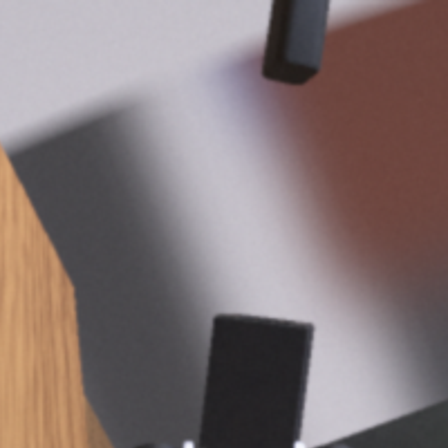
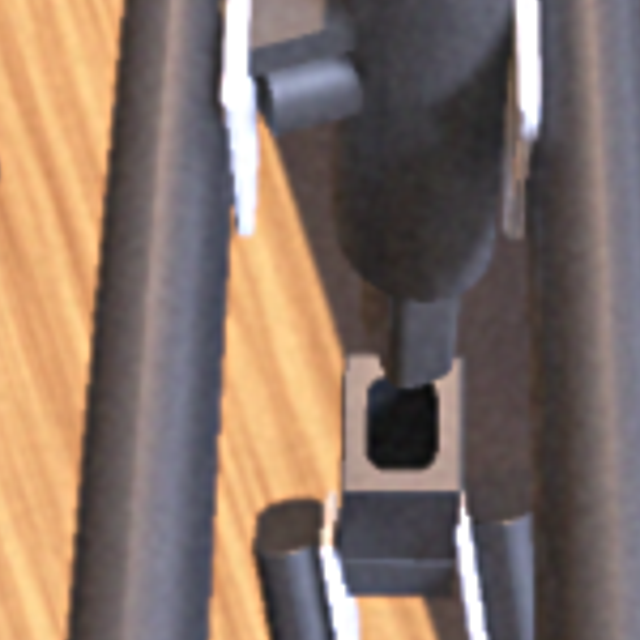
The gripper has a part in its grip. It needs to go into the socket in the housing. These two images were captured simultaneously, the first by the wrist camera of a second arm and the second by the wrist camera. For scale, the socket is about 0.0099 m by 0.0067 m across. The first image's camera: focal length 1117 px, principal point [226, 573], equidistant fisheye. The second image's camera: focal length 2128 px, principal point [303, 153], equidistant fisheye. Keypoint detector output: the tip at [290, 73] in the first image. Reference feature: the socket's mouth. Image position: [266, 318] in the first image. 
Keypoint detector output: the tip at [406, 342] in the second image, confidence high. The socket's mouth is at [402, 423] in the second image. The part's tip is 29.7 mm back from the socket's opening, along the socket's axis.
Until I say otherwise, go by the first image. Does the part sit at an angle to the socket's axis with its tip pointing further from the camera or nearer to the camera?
nearer

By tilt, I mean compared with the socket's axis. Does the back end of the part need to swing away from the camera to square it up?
No

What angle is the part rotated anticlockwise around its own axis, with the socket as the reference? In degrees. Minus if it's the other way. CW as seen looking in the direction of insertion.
21

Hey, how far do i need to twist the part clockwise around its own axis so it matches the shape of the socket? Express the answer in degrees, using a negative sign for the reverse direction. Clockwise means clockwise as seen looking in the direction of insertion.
21

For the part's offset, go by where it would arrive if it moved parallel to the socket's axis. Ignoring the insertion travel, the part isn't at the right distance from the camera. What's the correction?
Move it farther from the camera.

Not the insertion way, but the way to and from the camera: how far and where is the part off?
7 mm too close to the camera

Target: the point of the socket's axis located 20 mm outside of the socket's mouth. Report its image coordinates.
[286, 160]

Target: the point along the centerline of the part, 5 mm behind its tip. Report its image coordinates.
[295, 35]

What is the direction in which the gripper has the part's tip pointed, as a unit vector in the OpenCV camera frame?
[-0.14, 0.98, 0.13]

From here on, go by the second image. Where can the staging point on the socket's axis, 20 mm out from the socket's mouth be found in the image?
[406, 322]

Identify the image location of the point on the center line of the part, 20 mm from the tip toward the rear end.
[413, 183]

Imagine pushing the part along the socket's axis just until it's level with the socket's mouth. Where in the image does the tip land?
[399, 491]

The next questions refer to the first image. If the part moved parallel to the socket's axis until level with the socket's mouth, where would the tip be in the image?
[260, 319]
